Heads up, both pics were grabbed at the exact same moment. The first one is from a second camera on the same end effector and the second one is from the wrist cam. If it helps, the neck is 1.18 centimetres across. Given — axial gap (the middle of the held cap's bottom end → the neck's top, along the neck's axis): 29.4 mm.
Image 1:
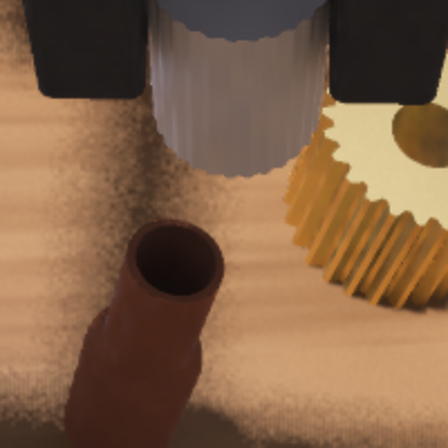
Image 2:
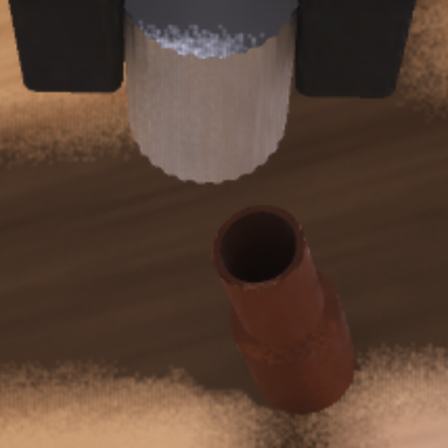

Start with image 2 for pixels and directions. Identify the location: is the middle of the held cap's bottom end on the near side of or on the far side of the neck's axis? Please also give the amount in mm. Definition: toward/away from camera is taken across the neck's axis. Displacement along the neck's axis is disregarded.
1 mm to the far side
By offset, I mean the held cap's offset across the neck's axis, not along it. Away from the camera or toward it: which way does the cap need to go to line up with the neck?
toward
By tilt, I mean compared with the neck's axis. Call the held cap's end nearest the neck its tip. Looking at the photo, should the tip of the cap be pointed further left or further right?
It should be pointed further right.
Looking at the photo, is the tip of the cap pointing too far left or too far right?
It's pointing too far left.
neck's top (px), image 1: (176, 260)
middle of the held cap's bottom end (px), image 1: (237, 106)
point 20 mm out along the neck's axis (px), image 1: (213, 154)
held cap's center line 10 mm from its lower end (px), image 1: (238, 39)
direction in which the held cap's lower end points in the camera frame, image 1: [0.01, 0.33, 0.94]
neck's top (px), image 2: (258, 247)
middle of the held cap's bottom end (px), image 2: (207, 115)
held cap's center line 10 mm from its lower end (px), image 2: (209, 54)
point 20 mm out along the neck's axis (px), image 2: (227, 168)
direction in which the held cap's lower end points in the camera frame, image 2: [0.01, 0.33, 0.94]
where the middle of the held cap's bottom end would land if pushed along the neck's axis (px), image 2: (255, 238)
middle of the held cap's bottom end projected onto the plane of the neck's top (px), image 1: (178, 269)
